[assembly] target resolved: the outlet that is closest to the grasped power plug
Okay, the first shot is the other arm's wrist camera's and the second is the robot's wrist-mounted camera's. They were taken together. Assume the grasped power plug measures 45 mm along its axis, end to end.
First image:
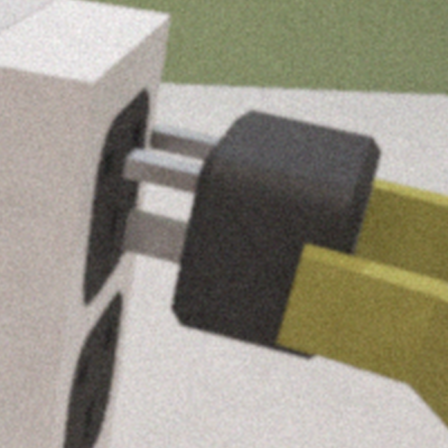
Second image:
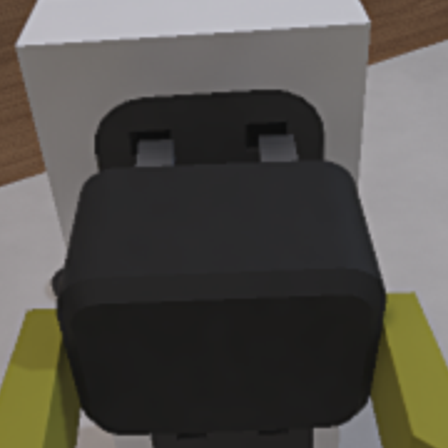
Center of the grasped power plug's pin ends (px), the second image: [218, 186]
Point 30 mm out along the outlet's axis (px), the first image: [266, 224]
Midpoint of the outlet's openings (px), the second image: [212, 181]
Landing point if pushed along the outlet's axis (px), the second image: [217, 179]
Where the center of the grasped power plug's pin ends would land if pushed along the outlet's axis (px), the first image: [119, 191]
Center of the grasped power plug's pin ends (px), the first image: [131, 193]

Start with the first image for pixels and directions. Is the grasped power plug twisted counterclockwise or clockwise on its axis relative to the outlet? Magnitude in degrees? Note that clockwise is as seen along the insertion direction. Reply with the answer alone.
Clockwise, 1°

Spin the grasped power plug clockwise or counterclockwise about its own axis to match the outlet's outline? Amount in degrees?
Counterclockwise, 1°
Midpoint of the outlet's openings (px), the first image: [117, 195]
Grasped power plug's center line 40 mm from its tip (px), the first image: [329, 241]
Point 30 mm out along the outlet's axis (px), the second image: [216, 283]
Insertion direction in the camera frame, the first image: [-0.95, -0.22, 0.24]

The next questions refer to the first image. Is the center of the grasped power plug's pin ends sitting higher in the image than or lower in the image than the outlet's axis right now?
Higher
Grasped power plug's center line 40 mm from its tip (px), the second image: [223, 345]
